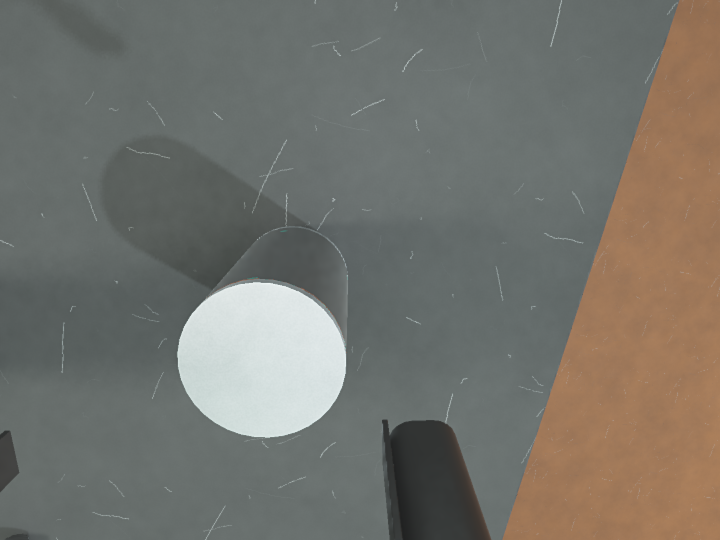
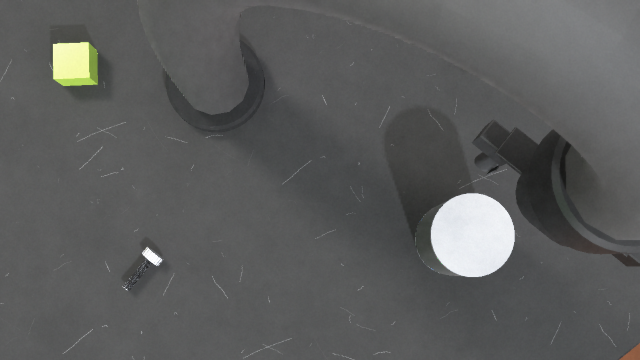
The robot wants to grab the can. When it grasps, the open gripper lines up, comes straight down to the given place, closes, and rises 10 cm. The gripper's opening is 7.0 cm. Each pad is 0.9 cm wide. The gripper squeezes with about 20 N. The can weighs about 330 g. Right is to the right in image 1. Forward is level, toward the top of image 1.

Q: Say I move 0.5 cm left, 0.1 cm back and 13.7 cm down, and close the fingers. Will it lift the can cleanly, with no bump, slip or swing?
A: No.

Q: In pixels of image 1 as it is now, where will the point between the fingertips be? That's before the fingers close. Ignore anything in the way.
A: (274, 268)

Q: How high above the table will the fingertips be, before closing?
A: 8.7 cm
